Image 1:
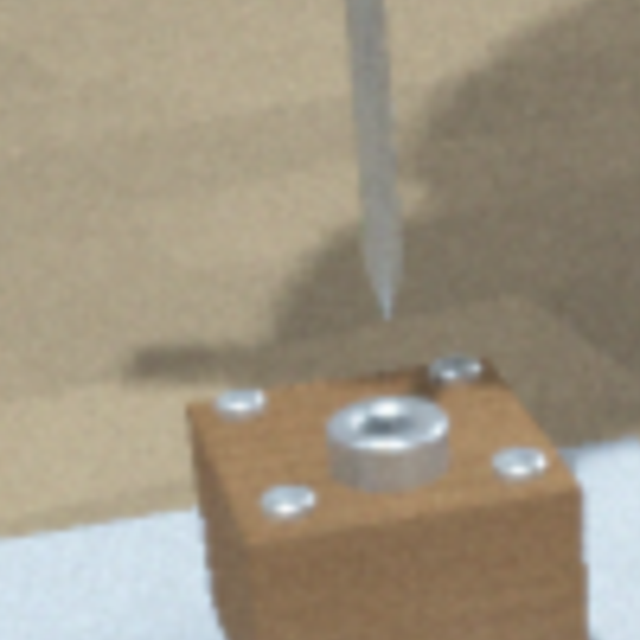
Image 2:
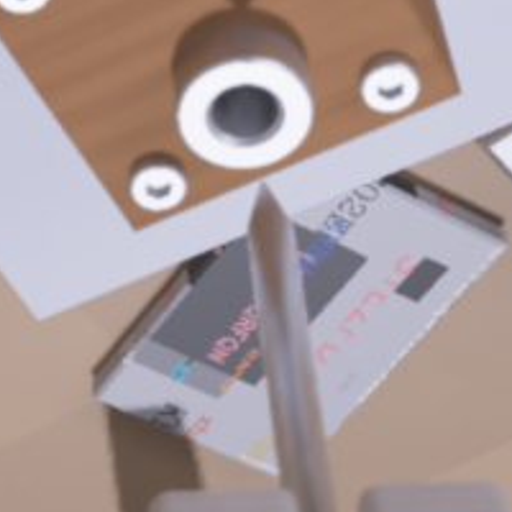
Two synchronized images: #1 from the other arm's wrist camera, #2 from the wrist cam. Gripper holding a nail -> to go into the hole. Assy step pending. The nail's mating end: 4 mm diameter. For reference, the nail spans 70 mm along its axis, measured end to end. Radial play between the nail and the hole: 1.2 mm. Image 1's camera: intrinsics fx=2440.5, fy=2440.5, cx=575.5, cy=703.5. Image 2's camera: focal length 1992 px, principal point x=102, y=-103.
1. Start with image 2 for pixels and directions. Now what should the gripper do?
It's lined up and straight, so push it straight in.
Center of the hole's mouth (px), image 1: x=386, y=420
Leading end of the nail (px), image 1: x=387, y=319
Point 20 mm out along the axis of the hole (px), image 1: x=371, y=240
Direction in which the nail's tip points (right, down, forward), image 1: [0.03, 0.86, 0.51]
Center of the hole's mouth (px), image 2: x=245, y=115
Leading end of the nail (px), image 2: x=263, y=184
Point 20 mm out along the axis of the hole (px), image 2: x=262, y=258
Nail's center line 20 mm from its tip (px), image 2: x=286, y=343
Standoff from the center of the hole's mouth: 11.1 mm
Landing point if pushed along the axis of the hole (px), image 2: x=253, y=108
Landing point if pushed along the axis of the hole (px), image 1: x=395, y=417

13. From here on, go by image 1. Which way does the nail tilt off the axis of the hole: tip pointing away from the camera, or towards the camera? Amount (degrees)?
0.2° away
